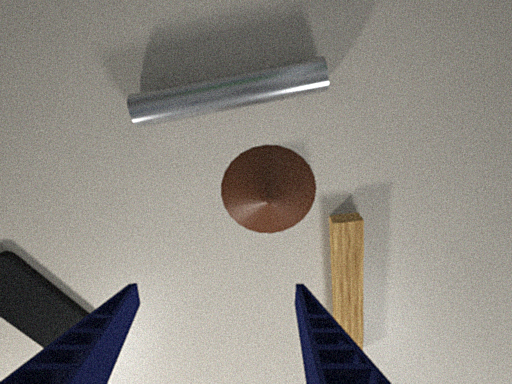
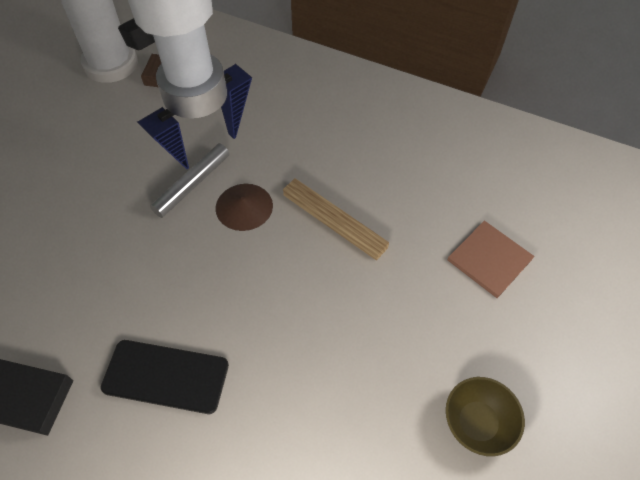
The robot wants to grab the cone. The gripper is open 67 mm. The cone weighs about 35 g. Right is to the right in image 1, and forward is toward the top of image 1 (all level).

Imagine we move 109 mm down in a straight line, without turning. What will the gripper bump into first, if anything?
Nothing
